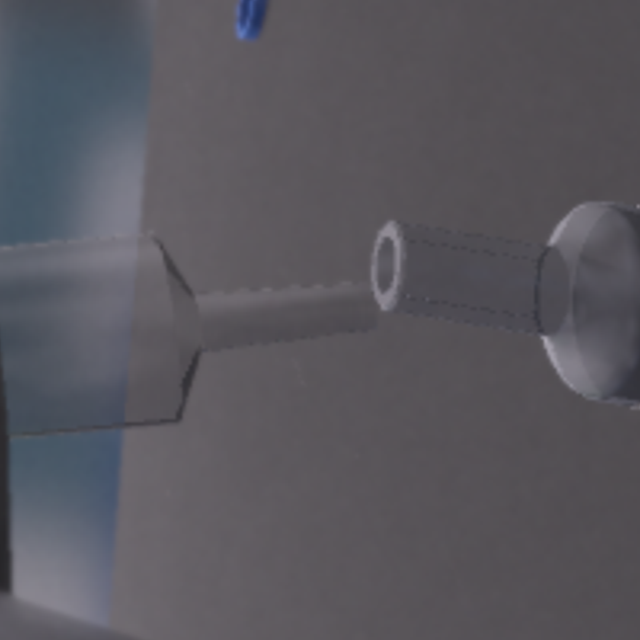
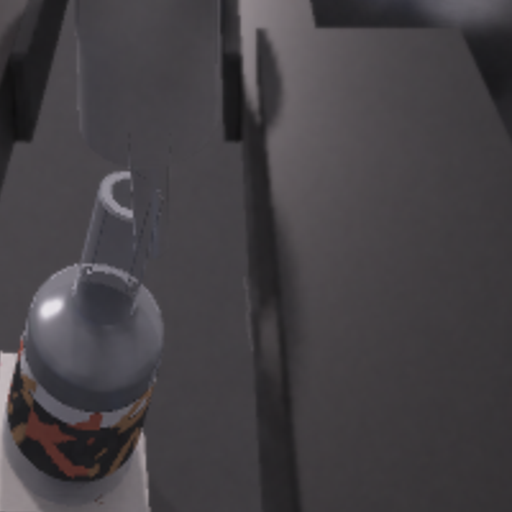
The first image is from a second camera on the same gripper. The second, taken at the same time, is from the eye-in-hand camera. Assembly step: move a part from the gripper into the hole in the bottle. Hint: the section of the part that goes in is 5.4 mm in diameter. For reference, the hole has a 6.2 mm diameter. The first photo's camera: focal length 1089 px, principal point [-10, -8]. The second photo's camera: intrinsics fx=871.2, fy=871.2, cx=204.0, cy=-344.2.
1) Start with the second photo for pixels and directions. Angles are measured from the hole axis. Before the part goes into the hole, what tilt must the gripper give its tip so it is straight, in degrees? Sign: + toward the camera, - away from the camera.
+6°

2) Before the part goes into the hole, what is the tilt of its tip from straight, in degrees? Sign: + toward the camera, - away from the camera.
-6°

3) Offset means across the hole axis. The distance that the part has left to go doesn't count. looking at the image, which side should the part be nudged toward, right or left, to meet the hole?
left

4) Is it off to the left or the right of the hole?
right

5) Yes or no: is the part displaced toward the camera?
Yes

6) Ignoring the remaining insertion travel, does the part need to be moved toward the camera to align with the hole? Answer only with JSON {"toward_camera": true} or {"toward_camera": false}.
{"toward_camera": false}

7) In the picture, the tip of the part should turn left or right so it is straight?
left

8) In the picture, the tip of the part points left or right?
right

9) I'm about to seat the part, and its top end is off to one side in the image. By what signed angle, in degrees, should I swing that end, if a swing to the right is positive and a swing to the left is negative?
13°
